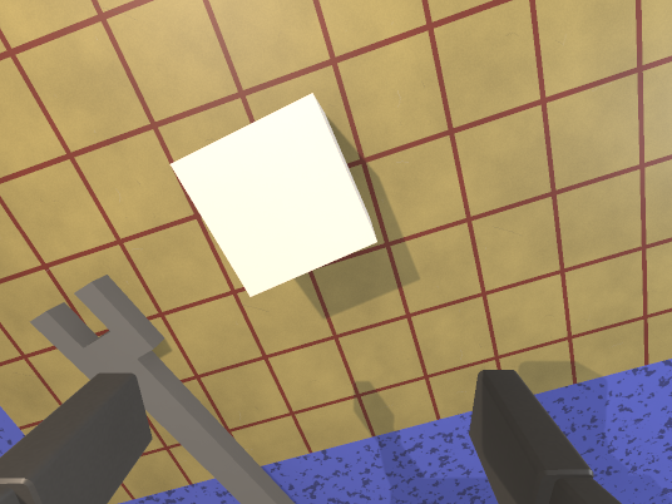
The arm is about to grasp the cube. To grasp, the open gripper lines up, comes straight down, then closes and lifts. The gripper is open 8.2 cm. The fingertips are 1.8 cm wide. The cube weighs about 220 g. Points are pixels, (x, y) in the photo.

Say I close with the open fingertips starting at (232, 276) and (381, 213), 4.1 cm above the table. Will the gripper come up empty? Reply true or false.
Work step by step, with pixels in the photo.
Way in: clear.
The fingers overlap it by 2.2 cm from their tips.
Width at the pads: 6.2 cm
Once gripped, the pads press on it head-on.
Weight: about 220 g
Center of mass: (291, 196), 2.7 cm horizontally from the middle of where it's gripped
The pads can hold that.
Answer: false
